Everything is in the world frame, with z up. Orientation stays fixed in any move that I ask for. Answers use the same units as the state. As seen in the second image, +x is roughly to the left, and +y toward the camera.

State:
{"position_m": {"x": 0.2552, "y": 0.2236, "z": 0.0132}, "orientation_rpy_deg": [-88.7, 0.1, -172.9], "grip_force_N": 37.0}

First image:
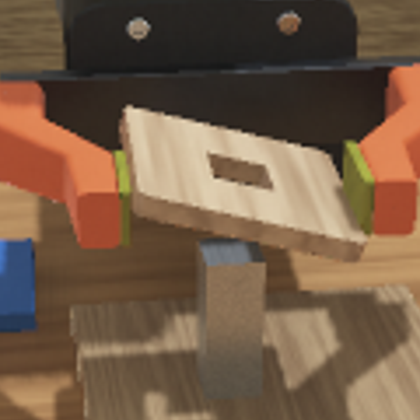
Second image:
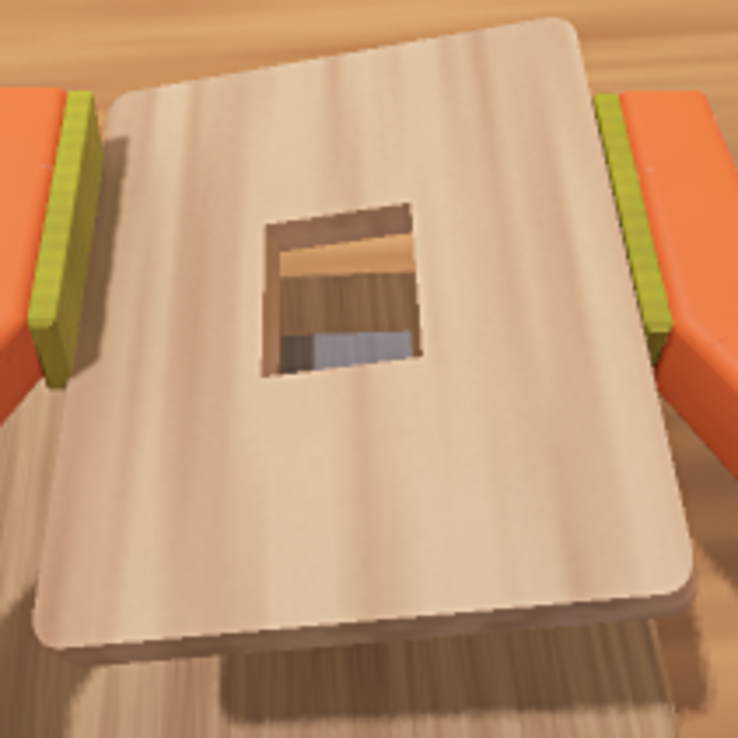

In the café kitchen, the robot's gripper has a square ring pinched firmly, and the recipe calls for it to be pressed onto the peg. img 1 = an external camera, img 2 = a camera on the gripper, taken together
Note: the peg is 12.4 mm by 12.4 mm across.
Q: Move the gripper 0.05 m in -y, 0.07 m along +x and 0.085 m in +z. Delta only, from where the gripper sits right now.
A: {"x": 0.0700, "y": -0.0500, "z": 0.0850}

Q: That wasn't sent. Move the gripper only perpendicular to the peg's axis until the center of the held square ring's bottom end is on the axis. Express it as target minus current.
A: {"x": -0.0002, "y": 0.0008, "z": 0.0000}
